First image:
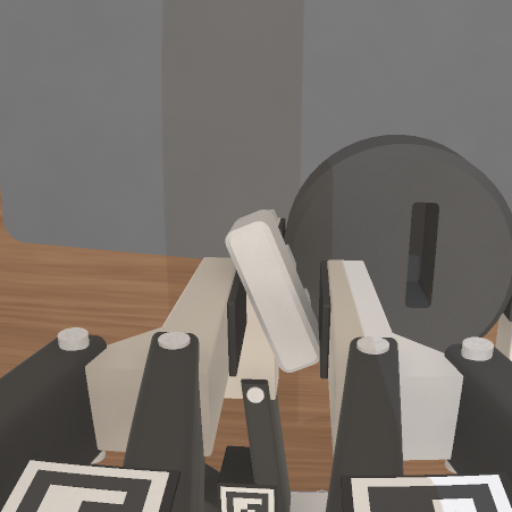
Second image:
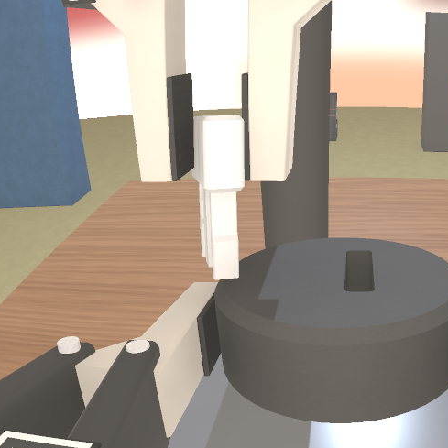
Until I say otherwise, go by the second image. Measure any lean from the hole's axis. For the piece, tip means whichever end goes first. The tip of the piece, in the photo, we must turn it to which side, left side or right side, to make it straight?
right
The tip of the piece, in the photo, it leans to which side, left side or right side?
left
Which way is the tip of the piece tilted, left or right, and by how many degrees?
Left, 2 degrees
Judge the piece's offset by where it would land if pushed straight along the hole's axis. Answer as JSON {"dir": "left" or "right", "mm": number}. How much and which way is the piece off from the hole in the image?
{"dir": "left", "mm": 33.4}
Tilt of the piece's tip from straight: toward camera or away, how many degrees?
Toward, 4°
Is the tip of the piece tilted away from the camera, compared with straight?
No
